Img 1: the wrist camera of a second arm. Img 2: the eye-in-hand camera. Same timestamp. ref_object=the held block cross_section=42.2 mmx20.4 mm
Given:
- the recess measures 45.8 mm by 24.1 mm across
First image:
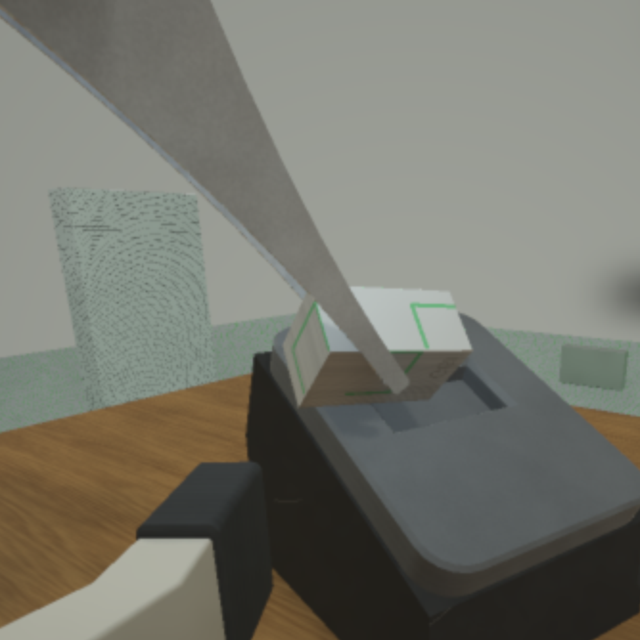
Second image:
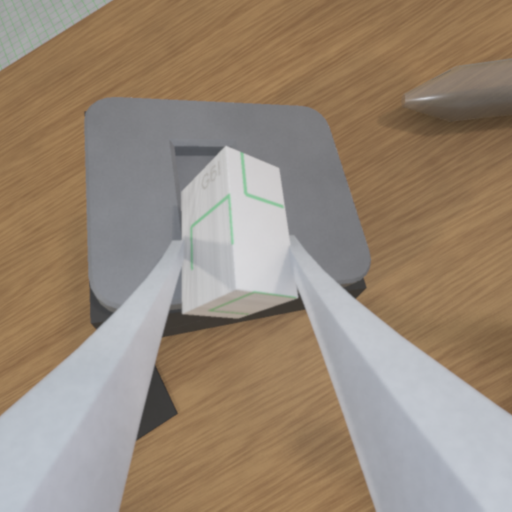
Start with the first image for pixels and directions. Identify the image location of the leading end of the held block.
(358, 374)

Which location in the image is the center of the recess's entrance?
(436, 390)

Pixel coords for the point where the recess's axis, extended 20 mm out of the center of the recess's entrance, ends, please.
(454, 339)

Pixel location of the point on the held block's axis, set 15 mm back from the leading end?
(377, 345)

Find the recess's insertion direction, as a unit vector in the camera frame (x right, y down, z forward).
[-0.25, 0.75, 0.62]

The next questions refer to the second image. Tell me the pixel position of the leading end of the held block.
(208, 253)

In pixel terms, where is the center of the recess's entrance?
(212, 192)

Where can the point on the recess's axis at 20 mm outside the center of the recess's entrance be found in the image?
(223, 162)

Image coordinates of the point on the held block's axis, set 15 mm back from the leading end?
(234, 236)

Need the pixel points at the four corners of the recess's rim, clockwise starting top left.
(174, 142), (232, 143), (253, 245), (188, 250)

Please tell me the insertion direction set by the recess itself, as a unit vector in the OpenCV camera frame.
[-0.23, 0.36, 0.90]

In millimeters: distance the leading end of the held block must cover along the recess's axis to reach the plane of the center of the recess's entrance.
6 mm

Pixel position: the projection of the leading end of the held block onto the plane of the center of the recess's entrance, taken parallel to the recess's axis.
(205, 259)

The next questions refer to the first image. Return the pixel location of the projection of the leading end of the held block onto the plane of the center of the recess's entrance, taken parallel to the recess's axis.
(354, 391)

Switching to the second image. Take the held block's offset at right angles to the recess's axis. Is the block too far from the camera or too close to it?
Too close to the camera, by 27 mm.

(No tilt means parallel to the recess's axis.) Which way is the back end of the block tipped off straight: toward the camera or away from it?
The back end is tipped away from the camera.

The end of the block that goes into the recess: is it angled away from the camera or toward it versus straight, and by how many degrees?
Toward the camera, 11°

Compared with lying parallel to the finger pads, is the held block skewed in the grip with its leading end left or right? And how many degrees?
Left, 36 deg

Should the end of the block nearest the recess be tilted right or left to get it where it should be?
right

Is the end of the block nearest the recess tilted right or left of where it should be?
left

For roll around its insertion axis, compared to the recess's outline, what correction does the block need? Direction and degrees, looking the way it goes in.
Counterclockwise 7°

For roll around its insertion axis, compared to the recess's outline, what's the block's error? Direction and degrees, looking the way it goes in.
Clockwise 7°

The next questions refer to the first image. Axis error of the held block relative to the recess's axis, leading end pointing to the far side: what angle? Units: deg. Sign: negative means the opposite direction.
17

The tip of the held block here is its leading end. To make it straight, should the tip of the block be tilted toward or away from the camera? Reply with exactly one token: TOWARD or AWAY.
TOWARD

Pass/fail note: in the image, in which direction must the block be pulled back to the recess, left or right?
Right
